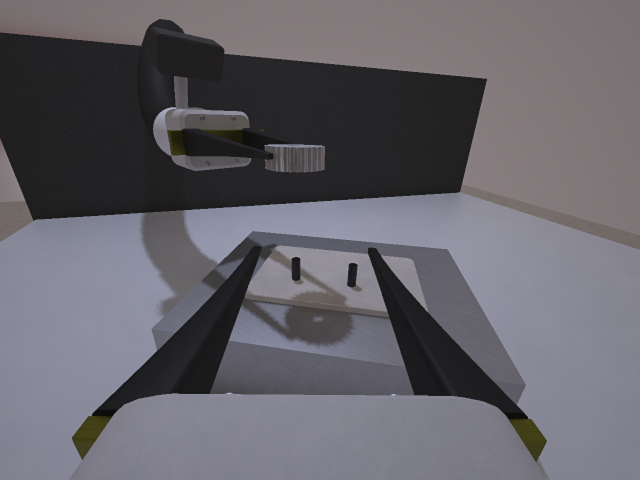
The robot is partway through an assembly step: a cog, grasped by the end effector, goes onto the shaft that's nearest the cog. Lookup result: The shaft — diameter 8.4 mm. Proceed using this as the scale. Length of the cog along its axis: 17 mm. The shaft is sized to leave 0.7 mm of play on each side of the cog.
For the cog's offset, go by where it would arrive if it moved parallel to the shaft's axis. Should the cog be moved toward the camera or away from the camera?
away from the camera
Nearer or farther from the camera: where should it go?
farther
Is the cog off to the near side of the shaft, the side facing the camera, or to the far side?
near
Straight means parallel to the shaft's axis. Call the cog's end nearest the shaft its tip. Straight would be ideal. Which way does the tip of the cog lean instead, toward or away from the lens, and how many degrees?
Toward the lens, 3°
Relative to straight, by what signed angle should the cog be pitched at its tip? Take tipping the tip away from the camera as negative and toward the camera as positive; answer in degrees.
-3°
